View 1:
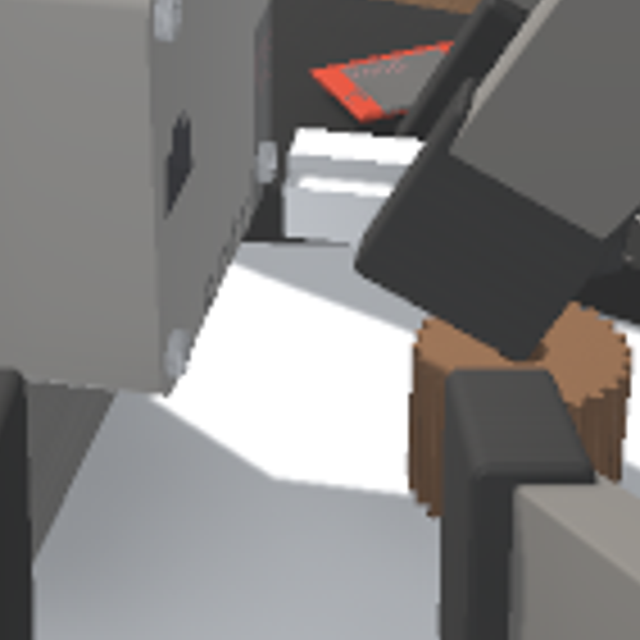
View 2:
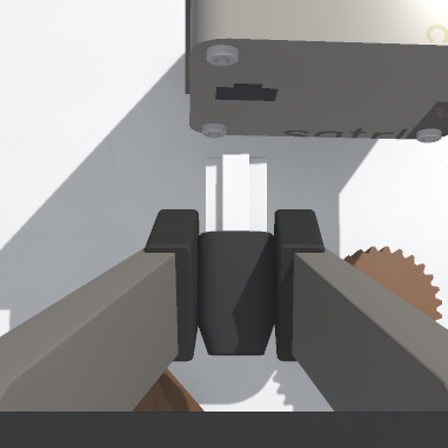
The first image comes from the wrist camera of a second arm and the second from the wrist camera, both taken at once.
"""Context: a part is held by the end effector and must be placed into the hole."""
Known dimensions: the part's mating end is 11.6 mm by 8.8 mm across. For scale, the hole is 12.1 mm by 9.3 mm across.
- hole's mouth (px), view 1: (178, 166)
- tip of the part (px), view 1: (293, 182)
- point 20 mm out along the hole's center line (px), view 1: (350, 183)
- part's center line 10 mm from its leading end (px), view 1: (381, 191)
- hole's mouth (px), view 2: (246, 94)
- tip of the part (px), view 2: (236, 161)
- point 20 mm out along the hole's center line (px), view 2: (246, 192)
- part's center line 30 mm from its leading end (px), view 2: (236, 314)
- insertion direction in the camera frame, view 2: [0.00, -0.99, 0.14]
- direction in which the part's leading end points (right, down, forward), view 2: [0.00, -0.99, 0.14]
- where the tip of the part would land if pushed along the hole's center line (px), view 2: (236, 93)
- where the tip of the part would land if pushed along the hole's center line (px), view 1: (174, 170)
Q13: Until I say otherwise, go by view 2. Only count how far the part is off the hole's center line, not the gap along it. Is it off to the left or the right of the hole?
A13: left
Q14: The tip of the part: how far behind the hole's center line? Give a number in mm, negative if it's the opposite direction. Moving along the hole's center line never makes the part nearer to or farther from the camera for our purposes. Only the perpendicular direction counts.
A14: -0.6
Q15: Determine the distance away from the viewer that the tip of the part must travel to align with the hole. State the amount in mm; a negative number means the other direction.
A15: 0.6
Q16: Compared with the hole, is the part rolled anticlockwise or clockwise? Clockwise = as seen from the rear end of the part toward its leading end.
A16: anticlockwise
